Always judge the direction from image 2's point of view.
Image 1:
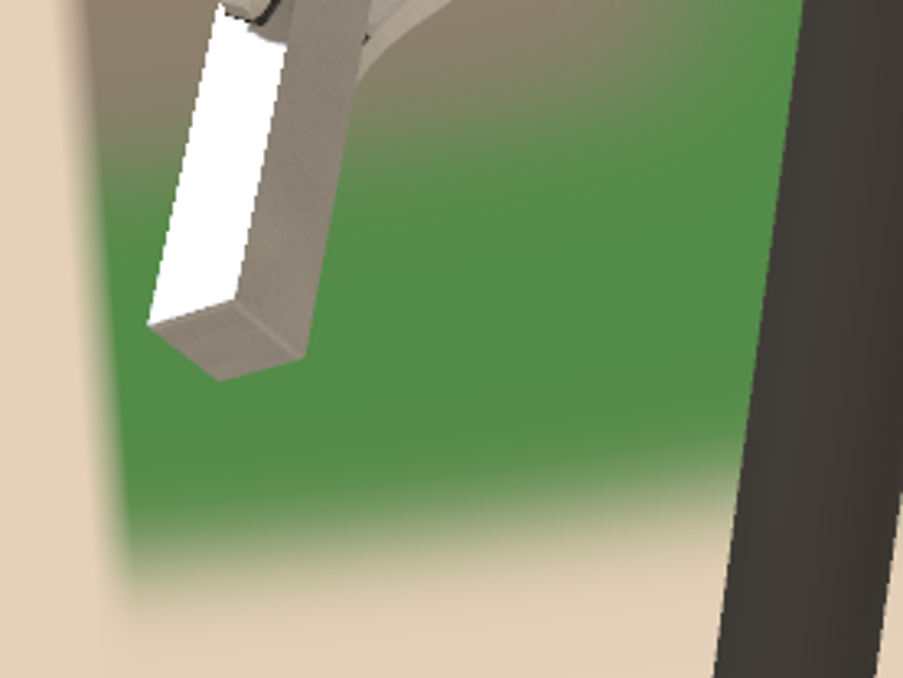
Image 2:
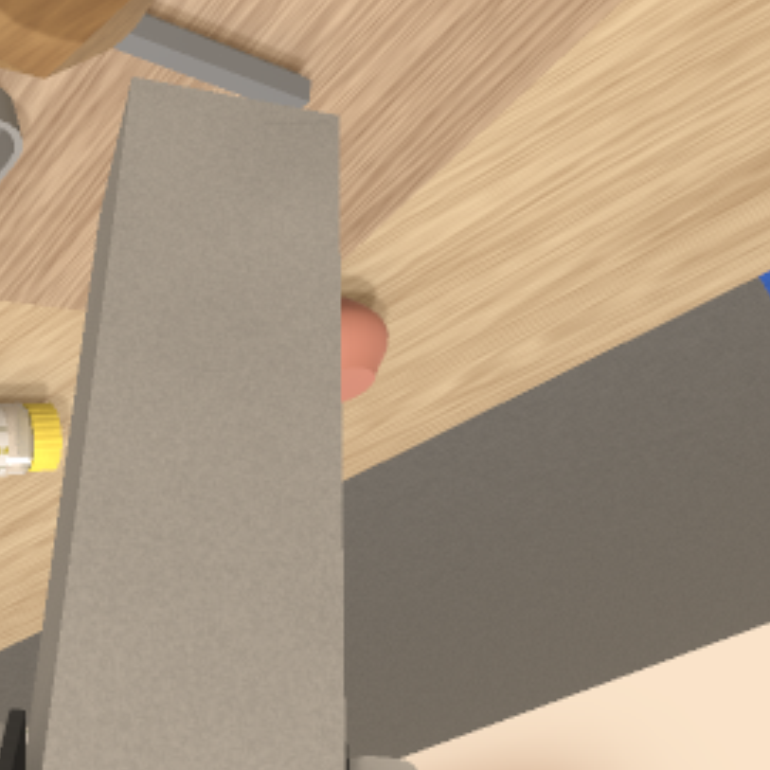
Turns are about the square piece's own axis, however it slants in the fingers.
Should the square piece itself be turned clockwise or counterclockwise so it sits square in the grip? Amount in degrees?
Counterclockwise, 10°
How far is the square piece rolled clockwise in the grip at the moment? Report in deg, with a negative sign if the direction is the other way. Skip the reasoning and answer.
+10
